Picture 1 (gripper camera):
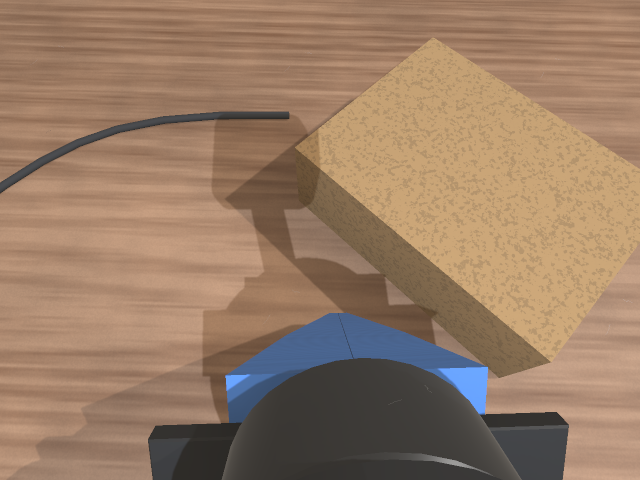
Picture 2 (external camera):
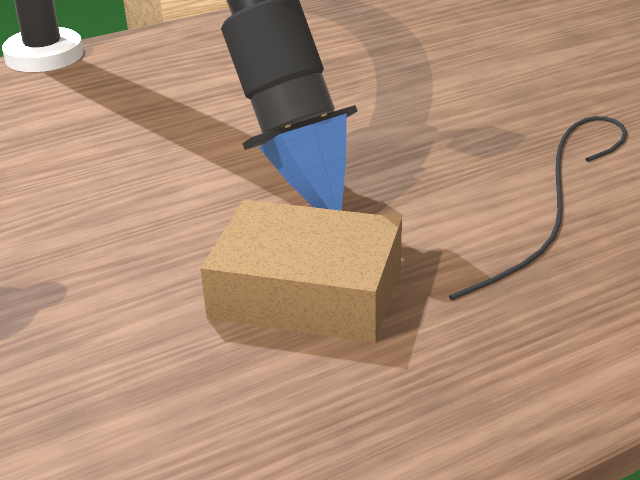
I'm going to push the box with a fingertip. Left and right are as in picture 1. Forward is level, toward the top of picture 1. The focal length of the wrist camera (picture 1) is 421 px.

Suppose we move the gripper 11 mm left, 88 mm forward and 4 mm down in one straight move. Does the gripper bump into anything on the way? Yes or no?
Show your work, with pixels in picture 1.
Path of the gripper's tip: (338, 331) to (313, 163)
Height above the table: 13 mm to 9 mm
After 50 mm, a finger hits the box at (365, 205).
Answer: Yes
